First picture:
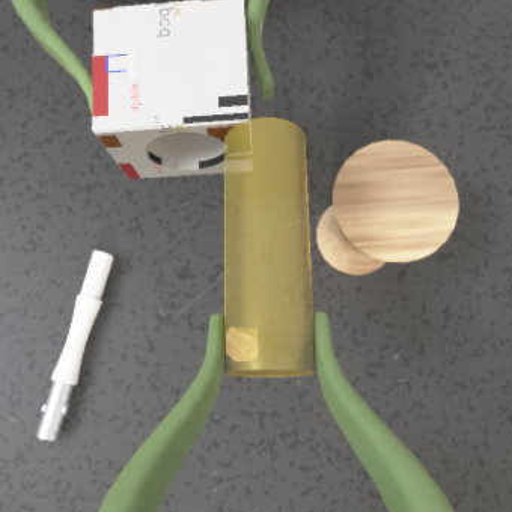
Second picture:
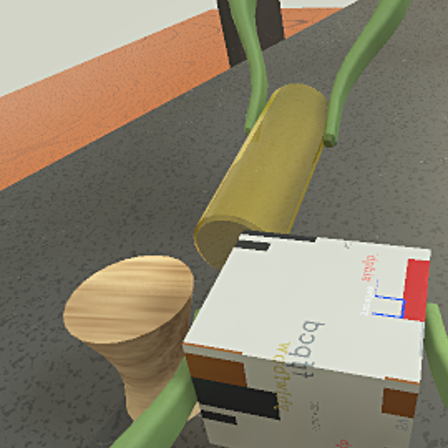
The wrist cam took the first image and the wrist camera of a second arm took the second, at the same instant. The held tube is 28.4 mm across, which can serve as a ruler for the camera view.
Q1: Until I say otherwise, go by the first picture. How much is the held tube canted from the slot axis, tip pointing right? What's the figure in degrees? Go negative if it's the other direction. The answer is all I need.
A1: 2
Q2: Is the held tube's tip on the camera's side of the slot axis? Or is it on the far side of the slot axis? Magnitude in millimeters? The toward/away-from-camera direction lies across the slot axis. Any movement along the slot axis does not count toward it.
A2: 12 mm to the camera's side
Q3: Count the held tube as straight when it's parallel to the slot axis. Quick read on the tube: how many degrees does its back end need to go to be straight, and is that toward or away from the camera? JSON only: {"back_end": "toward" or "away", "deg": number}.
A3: {"back_end": "away", "deg": 6}
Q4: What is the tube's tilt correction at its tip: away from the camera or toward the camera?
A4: The tip needs 6° toward the camera.
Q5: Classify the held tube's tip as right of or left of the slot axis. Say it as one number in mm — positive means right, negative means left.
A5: 29
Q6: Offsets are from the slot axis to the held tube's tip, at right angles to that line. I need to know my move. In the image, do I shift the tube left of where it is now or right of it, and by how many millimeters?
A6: Left of it, 29 mm
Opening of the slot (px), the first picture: x=187, y=152
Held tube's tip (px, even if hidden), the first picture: x=264, y=139
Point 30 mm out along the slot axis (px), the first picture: x=189, y=228
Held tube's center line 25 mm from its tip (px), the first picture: x=266, y=204
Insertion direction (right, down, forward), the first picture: [-0.03, -0.99, 0.15]
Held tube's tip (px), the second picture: x=234, y=251
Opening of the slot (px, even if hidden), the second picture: x=324, y=288
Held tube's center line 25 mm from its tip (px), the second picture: x=258, y=201
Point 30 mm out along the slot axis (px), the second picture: x=341, y=232
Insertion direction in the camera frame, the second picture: [-0.27, 0.64, -0.72]
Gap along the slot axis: 2 mm
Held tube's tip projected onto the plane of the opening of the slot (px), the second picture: x=232, y=254
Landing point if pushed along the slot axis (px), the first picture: x=264, y=135
